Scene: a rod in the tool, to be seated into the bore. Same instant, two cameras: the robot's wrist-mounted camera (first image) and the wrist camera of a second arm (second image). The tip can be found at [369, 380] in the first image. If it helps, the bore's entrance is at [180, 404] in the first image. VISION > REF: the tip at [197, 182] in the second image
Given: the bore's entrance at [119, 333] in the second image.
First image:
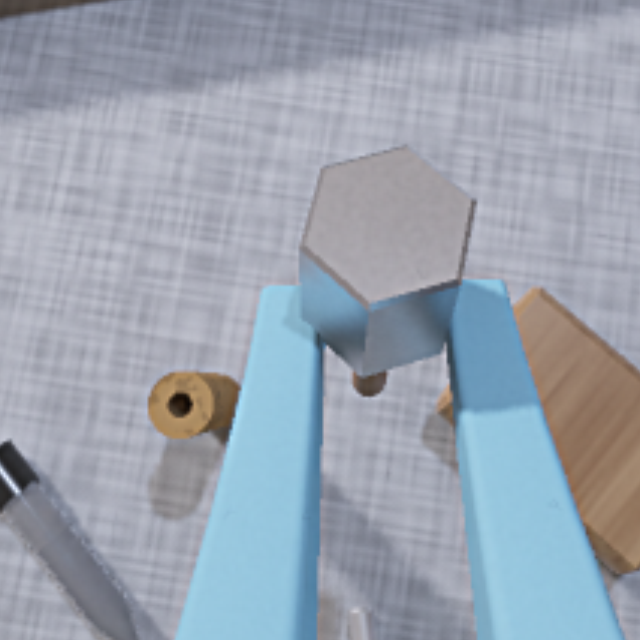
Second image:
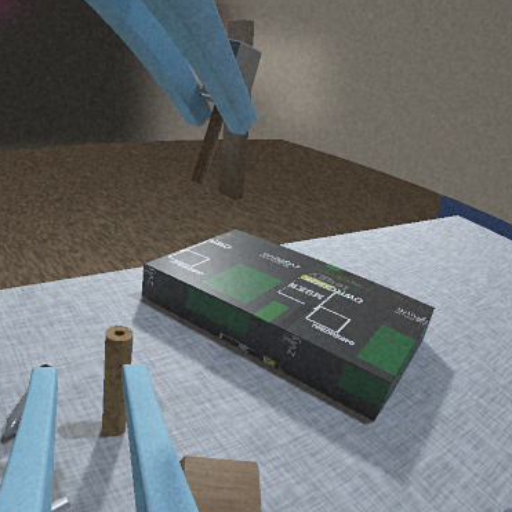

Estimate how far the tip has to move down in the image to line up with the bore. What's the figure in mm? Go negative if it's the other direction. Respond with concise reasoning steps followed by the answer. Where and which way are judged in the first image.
Tip at [369, 380], bore at [180, 404]
Gap along the axis ≈ 71.3 mm
Pushed straight in, it lands at [366, 381]
Its miss has a component of 23.3 px up in the image
Scale that way ≈ 5.85 px/mm
Offset = 23.3 / 5.85 = 4.0 mm
So: 4.0
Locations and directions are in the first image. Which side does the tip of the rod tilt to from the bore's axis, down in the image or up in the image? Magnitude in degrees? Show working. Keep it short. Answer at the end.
Tip at [369, 380]
30 mm back along its center line: [381, 284]
If it were straight, that would be at [371, 379]
The difference has a component of 95.2 px up in the image
At about 10.8 px/mm, that's 95.2 / 10.8 = 8.8 mm
Its tail end leans asin(8.8 / 30) = 17° that way, so its tip points down in the image
So: 17 degrees down
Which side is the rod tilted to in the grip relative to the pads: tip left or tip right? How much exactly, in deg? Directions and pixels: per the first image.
4 degrees left
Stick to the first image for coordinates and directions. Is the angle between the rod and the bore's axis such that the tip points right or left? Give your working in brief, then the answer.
Tip at [369, 380]
30 mm back along its center line: [381, 284]
If it were straight, that would be at [371, 379]
The difference has a component of 11.5 px right
At about 10.57 px/mm, that's 11.5 / 10.57 = 1.1 mm
Its tail end leans asin(1.1 / 30) = 2° that way, so its tip points left
So: left
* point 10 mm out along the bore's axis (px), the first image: [171, 405]
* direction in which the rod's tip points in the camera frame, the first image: [-0.01, 0.54, 0.84]
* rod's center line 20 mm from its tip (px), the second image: [216, 120]
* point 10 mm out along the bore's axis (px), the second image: [120, 312]
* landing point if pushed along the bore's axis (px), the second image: [176, 372]
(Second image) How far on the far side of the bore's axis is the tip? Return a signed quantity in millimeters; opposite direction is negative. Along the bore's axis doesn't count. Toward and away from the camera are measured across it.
-23.3
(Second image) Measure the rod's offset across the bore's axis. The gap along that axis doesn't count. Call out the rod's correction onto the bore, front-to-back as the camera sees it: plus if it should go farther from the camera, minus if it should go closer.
+23.3 mm
